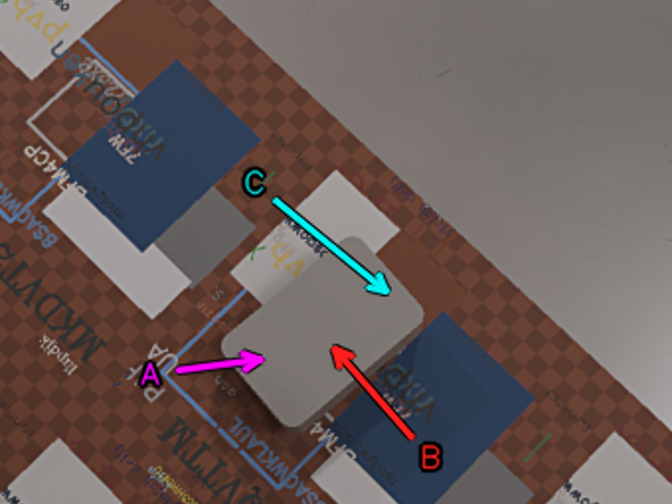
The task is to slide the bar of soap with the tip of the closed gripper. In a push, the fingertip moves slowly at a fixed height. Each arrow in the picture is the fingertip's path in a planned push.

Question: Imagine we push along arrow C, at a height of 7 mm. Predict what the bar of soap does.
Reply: It slides, and turns clockwise by about 35° (seen from above).
